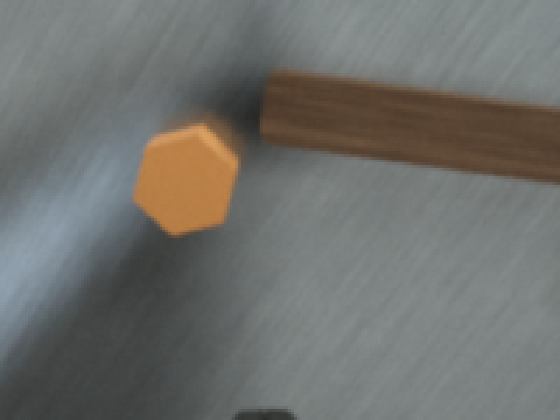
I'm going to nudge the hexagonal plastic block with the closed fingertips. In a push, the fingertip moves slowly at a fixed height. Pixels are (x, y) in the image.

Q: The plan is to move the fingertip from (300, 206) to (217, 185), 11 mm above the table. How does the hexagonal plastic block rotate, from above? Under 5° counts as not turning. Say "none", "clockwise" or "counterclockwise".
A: none
